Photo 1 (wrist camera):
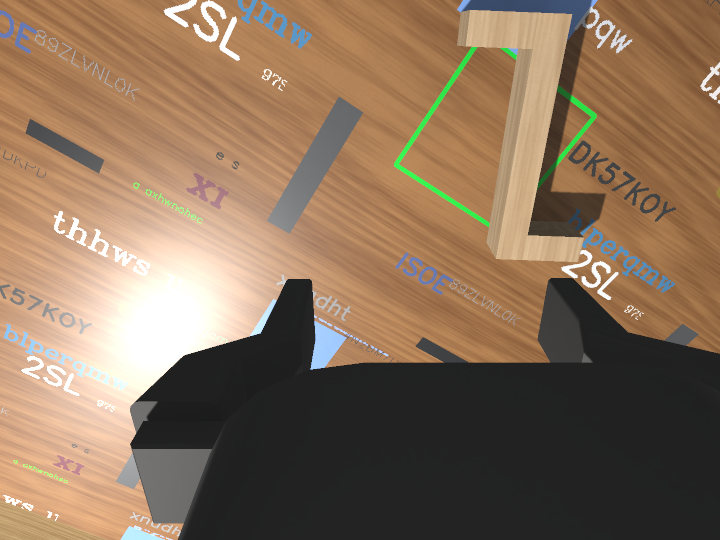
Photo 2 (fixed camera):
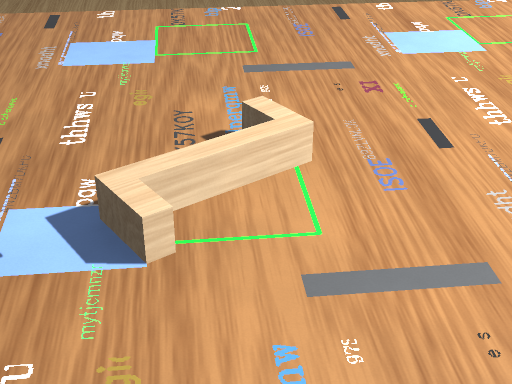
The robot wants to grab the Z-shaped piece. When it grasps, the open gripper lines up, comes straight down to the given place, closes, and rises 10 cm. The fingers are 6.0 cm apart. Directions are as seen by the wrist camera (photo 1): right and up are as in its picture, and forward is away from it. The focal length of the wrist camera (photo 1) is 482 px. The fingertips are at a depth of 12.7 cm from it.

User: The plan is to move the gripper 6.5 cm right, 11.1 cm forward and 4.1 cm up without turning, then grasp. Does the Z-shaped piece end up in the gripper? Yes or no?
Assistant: No

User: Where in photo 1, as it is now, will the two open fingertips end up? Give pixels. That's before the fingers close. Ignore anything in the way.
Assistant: (467, 209) and (589, 208)

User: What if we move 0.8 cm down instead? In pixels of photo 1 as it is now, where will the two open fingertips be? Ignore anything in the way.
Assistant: (313, 341) and (542, 341)

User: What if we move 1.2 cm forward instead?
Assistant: (317, 308) and (527, 307)
